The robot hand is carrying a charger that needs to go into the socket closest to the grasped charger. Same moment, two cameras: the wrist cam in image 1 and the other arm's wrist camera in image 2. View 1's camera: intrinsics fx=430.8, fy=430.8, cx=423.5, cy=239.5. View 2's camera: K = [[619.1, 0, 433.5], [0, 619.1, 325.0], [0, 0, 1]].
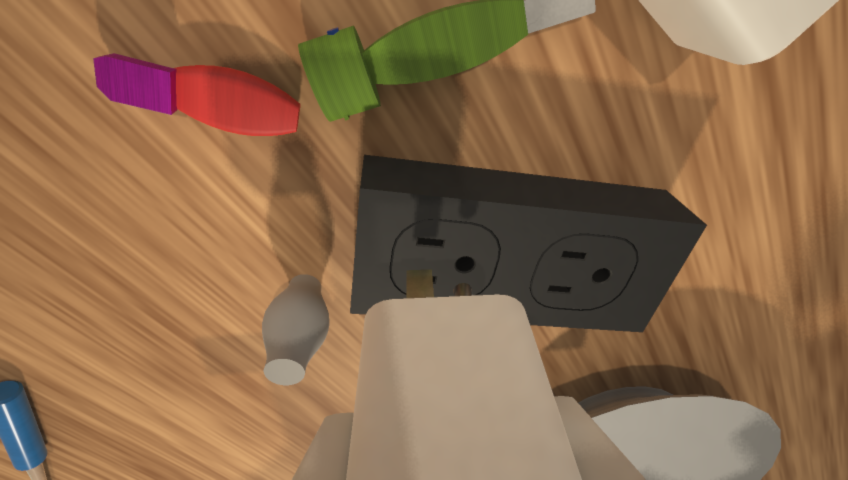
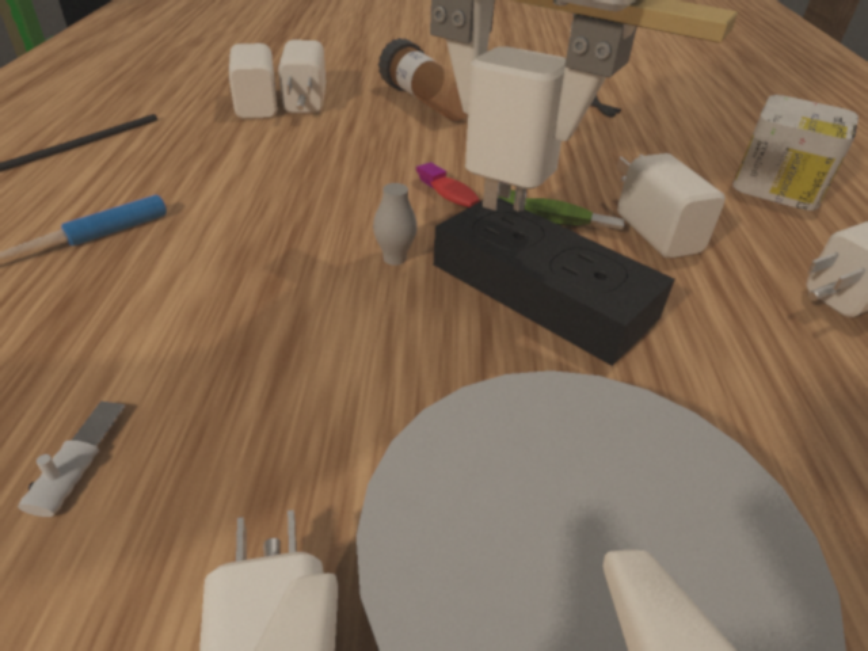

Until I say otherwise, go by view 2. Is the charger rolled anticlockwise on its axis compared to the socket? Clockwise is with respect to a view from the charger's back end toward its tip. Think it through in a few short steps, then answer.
Across its tip, its midline runs from (490, 200) to (523, 210)
Matched to the socket, that would run from (492, 199) to (522, 212)
So it's rolled about 10° anticlockwise
Final answer: Yes
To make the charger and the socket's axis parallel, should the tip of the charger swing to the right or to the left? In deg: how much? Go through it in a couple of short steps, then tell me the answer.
Tip at (506, 205)
50 mm back along its center line: (519, 90)
If it were straight, that would be at (523, 91)
The difference has a component of 3.7 px to the left
At about 2.59 px/mm, that's 3.7 / 2.59 = 1.4 mm
Its back end leans asin(1.4 / 50) = 2° that way, so its tip points to the right
Final answer: 2 deg left
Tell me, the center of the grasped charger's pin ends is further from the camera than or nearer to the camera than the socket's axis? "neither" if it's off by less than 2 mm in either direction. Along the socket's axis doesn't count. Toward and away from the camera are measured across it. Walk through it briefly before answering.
View 2: tip at (506, 205), socket at (508, 230)
View 1: tip at (439, 289), socket at (444, 263)
Let g be the gap along the axis, d the offset away from view 2's camera, and s the offset to the right in view 2
s ≈ -2.3 mm
In view 2 it looks 10.4 mm out along the axis: 0.85 g + 0.52 d = 10.4
In view 1 it looks 6.6 mm out along the axis: 0.61 g - 0.77 d - 0.19 s = 6.6
Solving: g = 11.5 mm, d = 1.1 mm
Final answer: neither
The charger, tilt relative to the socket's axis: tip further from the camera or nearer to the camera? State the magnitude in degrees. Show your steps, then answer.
Tip at (506, 205)
50 mm back along its center line: (519, 90)
If it were straight, that would be at (523, 91)
The difference has a component of 1.0 px further from the camera
At about 0.93 px/mm, that's 1.0 / 0.93 = 1.1 mm
Its back end leans asin(1.1 / 50) = 1° that way, so its tip points nearer to the camera
Final answer: 1 deg nearer
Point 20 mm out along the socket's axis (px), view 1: (453, 312)
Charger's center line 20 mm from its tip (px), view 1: (445, 348)
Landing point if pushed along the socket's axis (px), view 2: (503, 228)
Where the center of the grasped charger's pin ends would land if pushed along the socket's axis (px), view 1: (435, 263)
